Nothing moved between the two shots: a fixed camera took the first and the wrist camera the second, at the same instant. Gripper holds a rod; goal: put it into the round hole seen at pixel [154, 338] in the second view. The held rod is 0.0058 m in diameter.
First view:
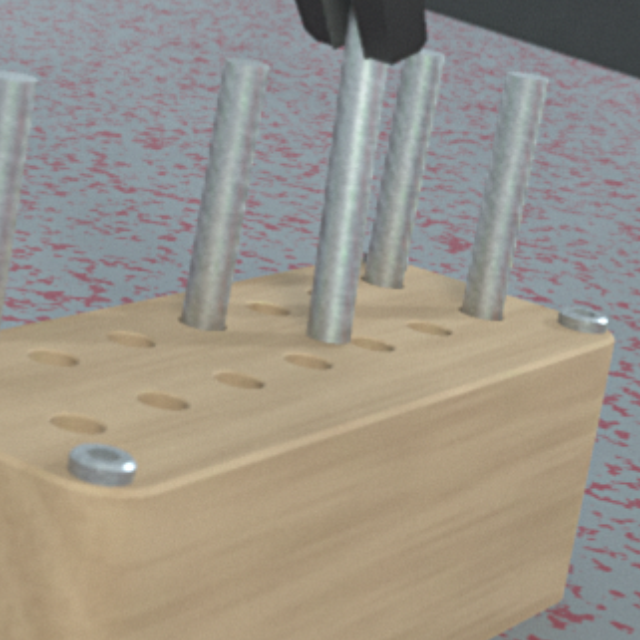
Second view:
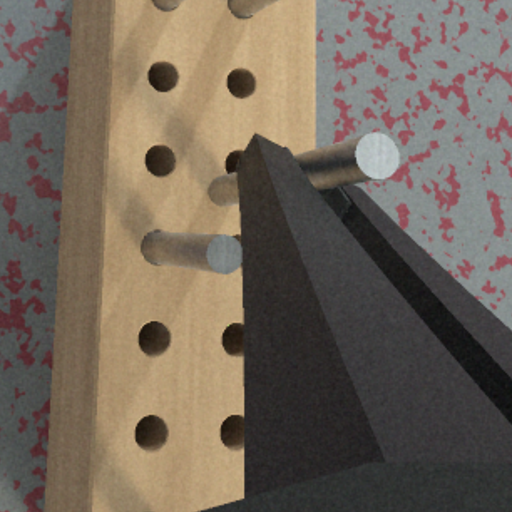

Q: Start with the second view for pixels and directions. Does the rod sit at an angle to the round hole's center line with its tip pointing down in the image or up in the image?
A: down
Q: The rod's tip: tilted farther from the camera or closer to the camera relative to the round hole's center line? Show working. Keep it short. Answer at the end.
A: Tip at [222, 191]
50 mm back along its center line: [325, 167]
If it were straight, that would be at [347, 181]
The difference has a component of 22.9 px closer to the camera
At about 6.51 px/mm, that's 22.9 / 6.51 = 3.5 mm
Its tail end leans asin(3.5 / 50) = 4° that way, so its tip points farther from the camera
=> farther
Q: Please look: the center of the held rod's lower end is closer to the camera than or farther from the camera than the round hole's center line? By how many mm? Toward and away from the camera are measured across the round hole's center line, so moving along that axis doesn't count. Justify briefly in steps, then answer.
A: The second view: tip at [222, 191], round hole at [154, 338]
The first view: tip at [328, 338], round hole at [131, 339]
Let g be the gap along the axis, d the offset away from the second view's camera, and s the offset downward in the second view
s ≈ -28.2 mm
In the second view it looks 2.5 mm out along the axis: 0.31 g + 0.92 d + 0.24 s = 2.5
In the first view it looks 4.7 mm out along the axis: 0.96 g - 0.17 d - 0.22 s = 4.7
Solving: g = 0.2 mm, d = 10.0 mm
=> farther, 10.0 mm
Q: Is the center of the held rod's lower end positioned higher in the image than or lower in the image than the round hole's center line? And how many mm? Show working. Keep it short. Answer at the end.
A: Tip at [222, 191], round hole at [154, 338]
Gap along the axis ≈ 0.4 mm
Pushed straight in, it lands at [222, 191]
Its miss has a component of 154.9 px up in the image
Scale that way ≈ 5.5 px/mm
Offset = 154.9 / 5.5 = 28.2 mm
=> higher, 28.2 mm
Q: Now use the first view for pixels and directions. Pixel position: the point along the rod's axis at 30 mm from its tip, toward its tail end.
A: [357, 114]
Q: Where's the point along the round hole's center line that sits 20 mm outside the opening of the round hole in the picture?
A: [156, 186]
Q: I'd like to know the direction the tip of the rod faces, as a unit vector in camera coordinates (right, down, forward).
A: [-0.11, 0.99, 0.09]
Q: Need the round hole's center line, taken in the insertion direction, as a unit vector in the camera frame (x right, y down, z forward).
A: [-0.14, 0.98, 0.16]
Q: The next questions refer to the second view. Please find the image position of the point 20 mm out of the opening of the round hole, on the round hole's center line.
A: [189, 353]
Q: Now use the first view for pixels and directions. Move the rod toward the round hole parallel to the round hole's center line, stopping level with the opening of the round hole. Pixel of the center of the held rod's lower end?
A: [327, 340]
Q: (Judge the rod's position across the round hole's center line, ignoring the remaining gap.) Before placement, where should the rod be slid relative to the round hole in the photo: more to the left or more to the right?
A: It should be slid more to the left.
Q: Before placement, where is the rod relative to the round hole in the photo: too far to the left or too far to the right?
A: It's too far to the right.
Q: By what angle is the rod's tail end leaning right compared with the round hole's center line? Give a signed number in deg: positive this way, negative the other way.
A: -2
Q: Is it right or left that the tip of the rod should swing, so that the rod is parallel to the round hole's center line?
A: left
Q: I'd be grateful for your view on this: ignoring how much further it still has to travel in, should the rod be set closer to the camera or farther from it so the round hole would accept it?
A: closer
